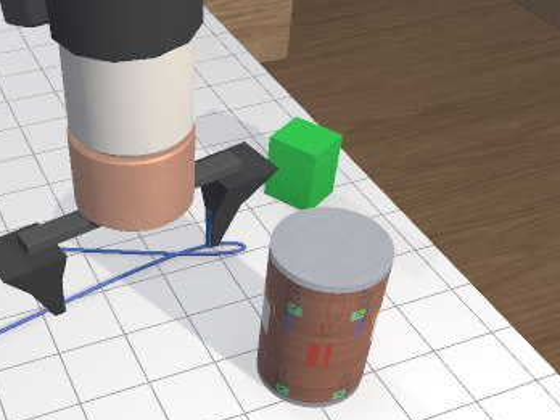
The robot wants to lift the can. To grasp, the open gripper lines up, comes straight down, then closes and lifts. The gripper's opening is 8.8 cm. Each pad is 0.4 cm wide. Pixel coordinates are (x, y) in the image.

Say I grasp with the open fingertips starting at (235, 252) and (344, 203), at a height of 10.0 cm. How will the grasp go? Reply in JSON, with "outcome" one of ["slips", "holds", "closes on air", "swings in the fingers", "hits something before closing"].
{"outcome": "slips"}
